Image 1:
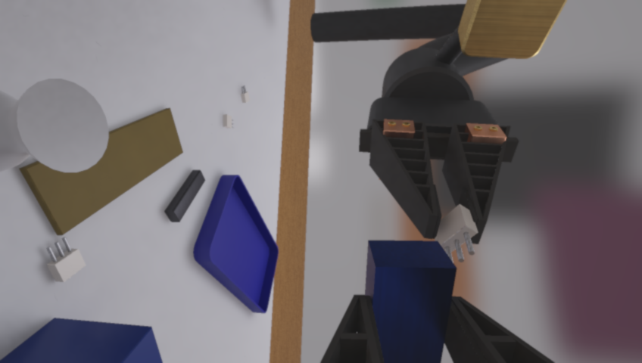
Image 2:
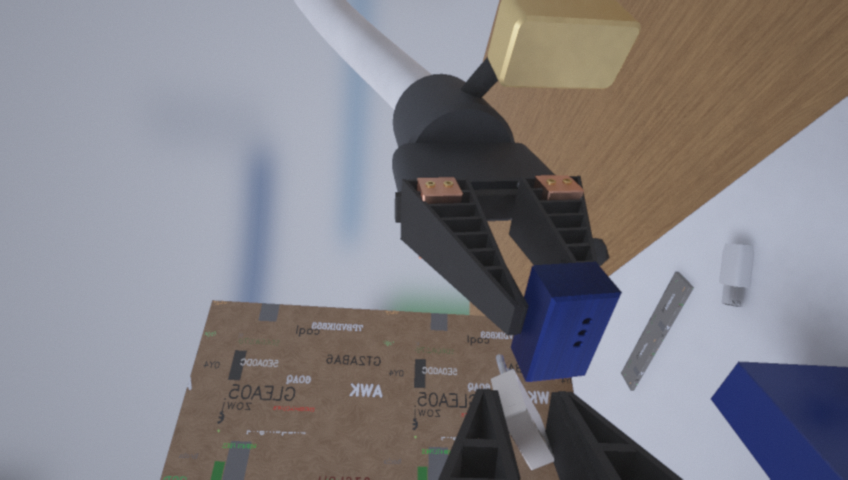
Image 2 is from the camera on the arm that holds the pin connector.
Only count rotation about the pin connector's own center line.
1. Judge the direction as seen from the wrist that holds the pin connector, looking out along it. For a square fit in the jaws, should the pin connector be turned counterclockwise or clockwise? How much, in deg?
clockwise, 31°

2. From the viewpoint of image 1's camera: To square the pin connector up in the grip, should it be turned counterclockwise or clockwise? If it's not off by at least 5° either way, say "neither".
counterclockwise
